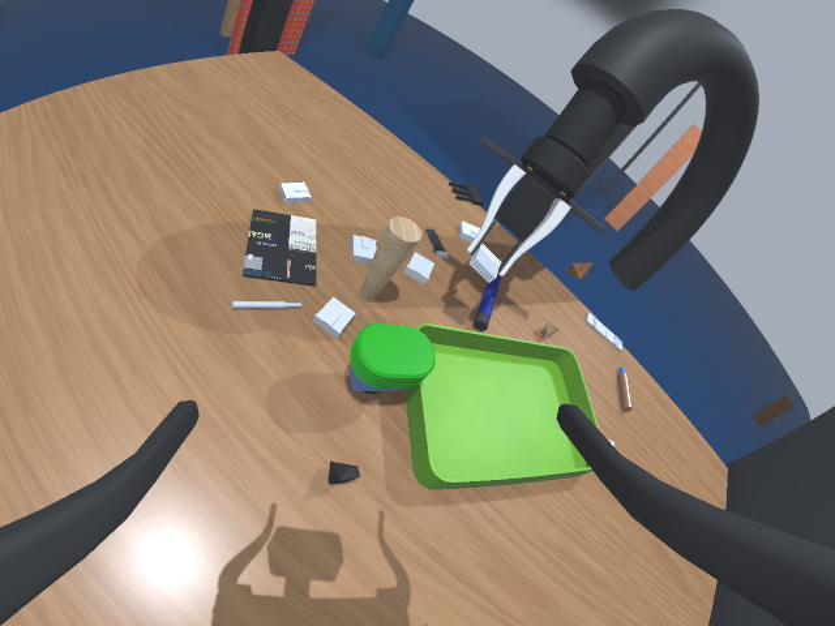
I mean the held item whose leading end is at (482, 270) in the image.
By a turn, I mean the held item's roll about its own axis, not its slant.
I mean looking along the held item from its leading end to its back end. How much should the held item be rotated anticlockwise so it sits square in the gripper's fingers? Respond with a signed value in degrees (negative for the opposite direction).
11
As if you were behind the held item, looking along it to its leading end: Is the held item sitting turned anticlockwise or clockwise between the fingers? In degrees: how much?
Anticlockwise, 11°
